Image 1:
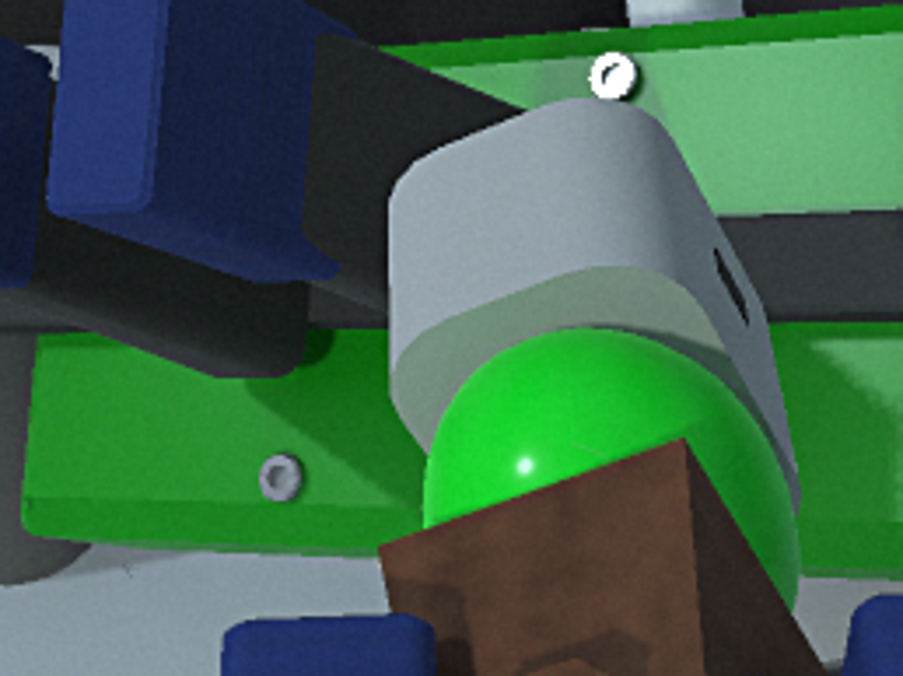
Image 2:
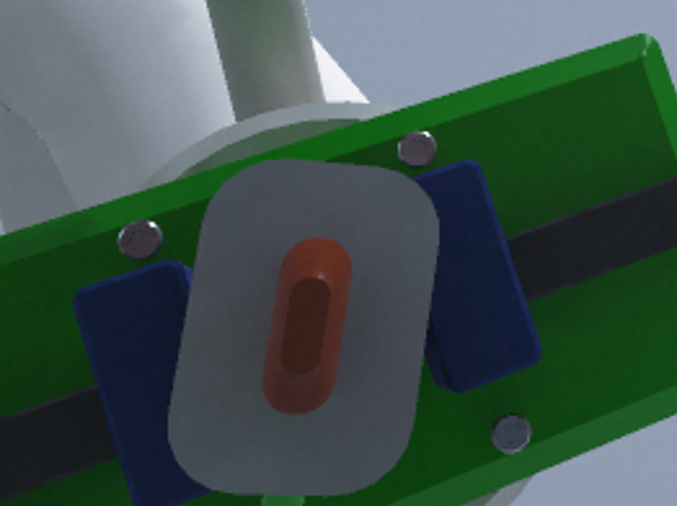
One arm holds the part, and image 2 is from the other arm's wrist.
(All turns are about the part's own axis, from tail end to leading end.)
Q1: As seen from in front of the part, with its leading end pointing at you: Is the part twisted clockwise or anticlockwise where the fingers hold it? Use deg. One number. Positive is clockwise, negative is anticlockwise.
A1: +25
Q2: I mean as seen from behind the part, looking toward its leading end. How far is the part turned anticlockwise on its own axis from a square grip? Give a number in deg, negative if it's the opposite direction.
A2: +25
